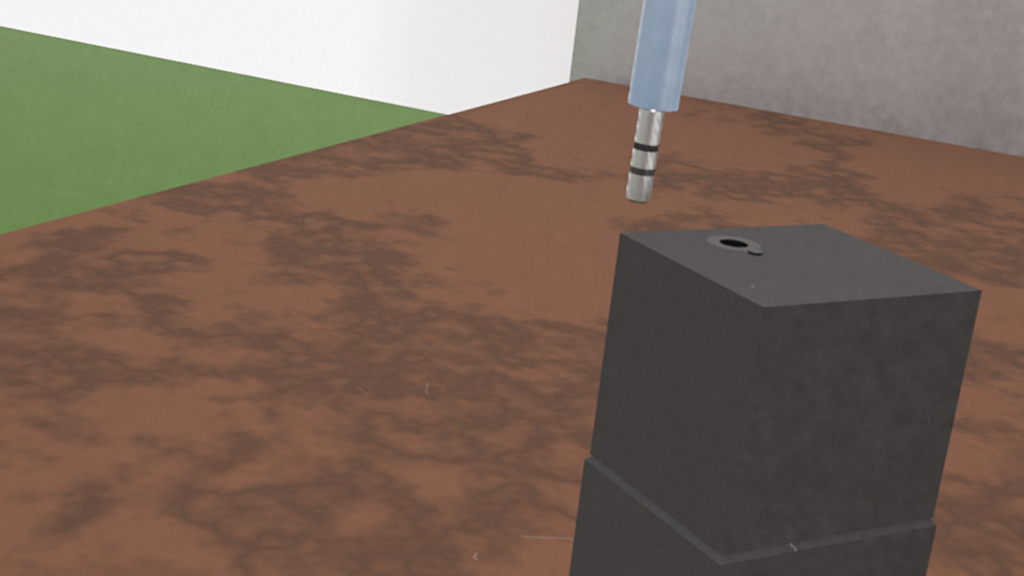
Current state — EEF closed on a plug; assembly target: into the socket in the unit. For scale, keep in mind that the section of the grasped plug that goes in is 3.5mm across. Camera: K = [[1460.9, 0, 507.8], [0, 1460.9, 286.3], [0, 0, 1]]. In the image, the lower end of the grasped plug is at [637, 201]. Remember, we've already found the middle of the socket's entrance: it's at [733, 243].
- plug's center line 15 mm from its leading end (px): [654, 98]
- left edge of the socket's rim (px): [719, 241]
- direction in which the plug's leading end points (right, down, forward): [-0.13, 0.94, 0.30]
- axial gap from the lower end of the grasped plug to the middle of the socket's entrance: 3.4 mm
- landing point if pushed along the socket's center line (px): [634, 224]

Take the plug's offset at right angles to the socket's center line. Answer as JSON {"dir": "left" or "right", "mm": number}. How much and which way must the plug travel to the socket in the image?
{"dir": "right", "mm": 14.3}

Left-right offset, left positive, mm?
14.3 mm

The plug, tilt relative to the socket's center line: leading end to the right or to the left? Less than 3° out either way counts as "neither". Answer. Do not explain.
neither

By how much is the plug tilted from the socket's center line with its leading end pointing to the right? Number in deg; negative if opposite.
-1

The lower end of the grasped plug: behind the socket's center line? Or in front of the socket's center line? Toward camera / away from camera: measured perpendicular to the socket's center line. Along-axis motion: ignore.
behind
